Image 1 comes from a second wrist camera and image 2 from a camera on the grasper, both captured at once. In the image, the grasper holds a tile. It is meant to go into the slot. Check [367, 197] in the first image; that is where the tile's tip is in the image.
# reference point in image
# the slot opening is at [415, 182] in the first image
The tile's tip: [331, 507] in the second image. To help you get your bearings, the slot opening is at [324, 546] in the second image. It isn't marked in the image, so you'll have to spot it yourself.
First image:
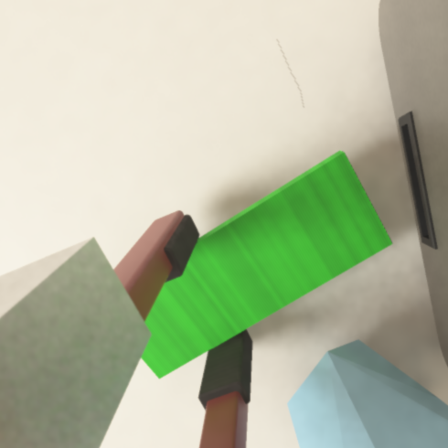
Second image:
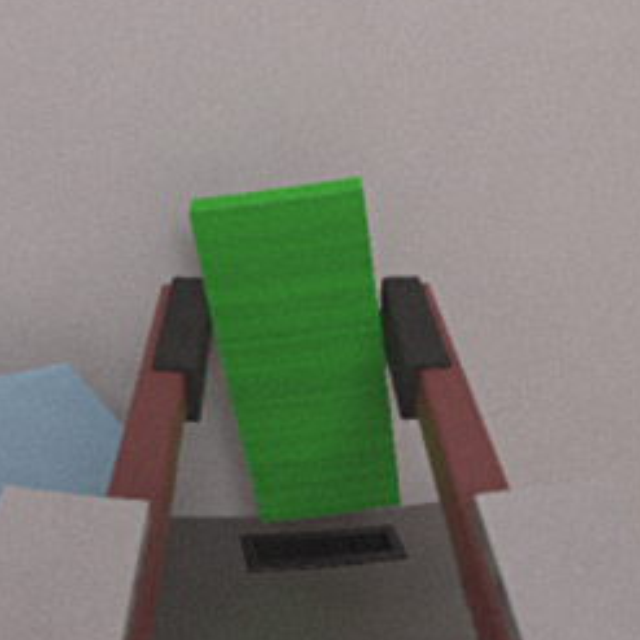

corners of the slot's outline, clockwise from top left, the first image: [401, 126], [407, 123], [429, 239], [422, 236]
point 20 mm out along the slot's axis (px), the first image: [343, 201]
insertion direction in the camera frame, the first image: [0.97, -0.24, -0.09]
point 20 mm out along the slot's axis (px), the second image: [340, 487]
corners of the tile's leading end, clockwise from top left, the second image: [262, 506], [398, 488], [401, 504], [262, 522]
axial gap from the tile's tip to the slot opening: 13.2 mm
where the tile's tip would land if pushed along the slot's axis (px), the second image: [320, 545]
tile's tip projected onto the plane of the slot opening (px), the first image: [415, 185]
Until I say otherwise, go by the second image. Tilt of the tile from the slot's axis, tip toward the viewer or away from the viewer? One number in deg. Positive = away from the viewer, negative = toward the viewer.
8
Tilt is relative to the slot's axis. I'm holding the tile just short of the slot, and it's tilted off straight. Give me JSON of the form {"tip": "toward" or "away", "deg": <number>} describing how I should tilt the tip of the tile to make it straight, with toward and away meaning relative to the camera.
{"tip": "toward", "deg": 8}
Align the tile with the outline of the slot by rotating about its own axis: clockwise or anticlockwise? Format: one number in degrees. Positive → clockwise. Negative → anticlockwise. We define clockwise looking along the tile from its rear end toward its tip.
-11
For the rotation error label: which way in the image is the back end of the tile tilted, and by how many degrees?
Left, 15°
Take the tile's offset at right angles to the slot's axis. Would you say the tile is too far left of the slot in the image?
Yes
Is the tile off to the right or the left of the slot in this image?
The left
